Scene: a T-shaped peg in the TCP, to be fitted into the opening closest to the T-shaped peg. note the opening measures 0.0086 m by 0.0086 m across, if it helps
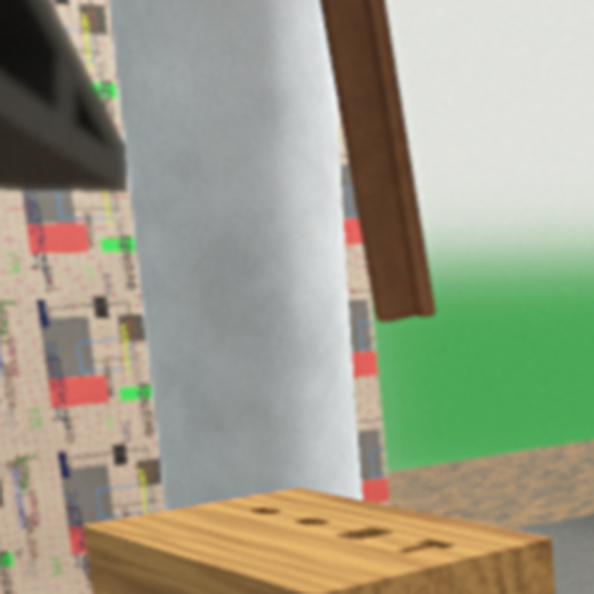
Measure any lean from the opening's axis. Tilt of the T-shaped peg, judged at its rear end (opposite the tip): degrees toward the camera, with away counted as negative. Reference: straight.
7°

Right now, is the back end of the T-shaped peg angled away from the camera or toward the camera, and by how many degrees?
Toward the camera, 7 degrees

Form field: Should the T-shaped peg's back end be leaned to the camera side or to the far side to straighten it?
The back end should be leaned 7° to the far side.

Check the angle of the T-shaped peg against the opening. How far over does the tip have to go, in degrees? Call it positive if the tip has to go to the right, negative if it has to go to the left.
-5°

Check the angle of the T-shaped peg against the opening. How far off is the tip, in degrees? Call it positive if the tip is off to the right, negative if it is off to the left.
+5°

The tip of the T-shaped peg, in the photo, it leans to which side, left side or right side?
right
